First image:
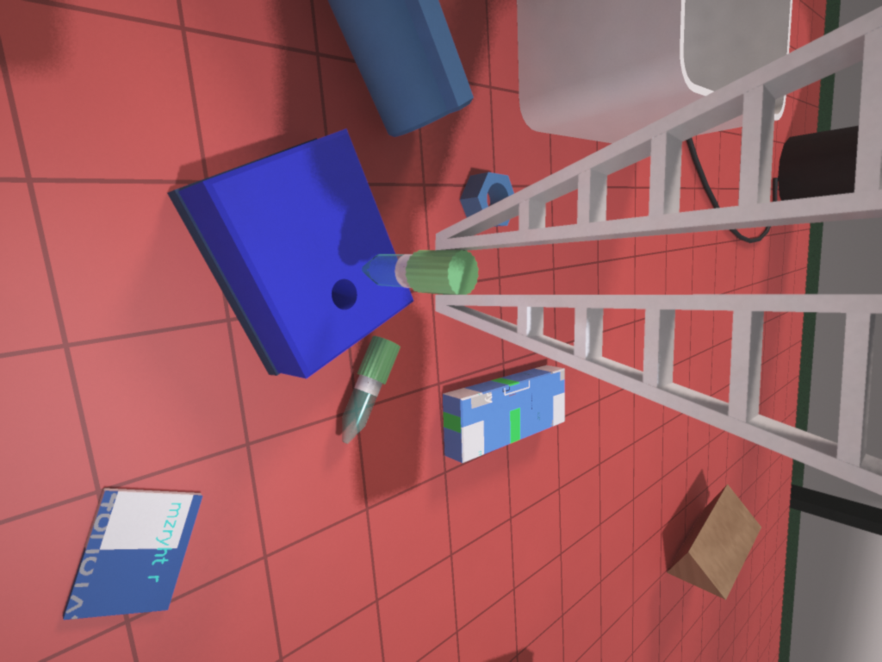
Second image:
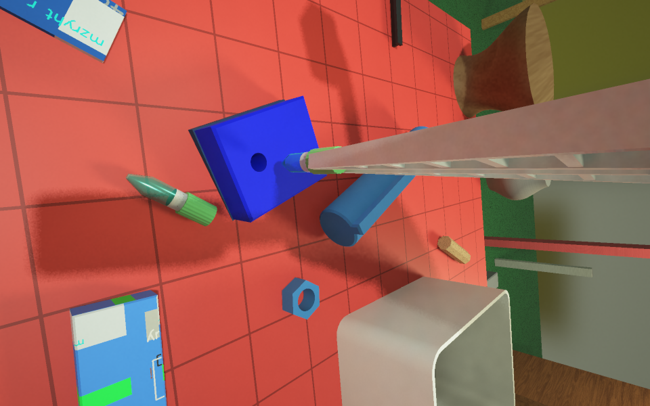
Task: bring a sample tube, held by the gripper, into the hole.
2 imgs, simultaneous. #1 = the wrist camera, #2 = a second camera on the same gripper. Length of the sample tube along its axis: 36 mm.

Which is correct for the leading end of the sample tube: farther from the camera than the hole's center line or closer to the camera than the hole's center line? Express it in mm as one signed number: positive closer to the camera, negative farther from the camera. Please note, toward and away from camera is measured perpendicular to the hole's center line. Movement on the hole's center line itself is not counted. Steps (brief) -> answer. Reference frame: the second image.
The second image: tip at [283, 163], hole at [258, 162]
The first image: tip at [364, 269], hole at [344, 294]
Let g be the gap along the axis, d the offset away from the second image's camera, and s the offset downward in the second image
s ≈ 1.2 mm
In the second image it looks 10.8 mm out along the axis: 0.55 g + 0.83 d - 0.01 s = 10.8
In the first image it looks -6.8 mm across the axis (down is positive): -0.99 d - 0.15 s = -6.8
Solving: g = 9.6 mm, d = 6.7 mm
So: -6.7
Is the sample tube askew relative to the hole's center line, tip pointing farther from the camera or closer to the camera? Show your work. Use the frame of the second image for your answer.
If it were straight, the sample tube would be seen about 38° from end-on
It's seen about 35° from end-on
Its rear end leans 38 - 35 = 3° closer to the camera, so its tip points farther from the camera
So: Farther
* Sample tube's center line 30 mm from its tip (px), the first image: [442, 272]
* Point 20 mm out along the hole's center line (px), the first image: [389, 294]
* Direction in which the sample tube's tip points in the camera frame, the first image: [-0.71, -0.12, 0.69]
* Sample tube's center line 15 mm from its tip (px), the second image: [303, 162]
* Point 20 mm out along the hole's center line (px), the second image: [285, 160]
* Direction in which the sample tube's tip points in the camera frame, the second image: [-0.67, -0.06, 0.74]
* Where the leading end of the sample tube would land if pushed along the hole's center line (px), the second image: [271, 164]
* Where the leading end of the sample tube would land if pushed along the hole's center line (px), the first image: [344, 270]
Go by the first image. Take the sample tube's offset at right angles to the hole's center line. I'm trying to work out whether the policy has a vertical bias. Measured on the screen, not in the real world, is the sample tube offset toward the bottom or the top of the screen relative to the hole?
Top
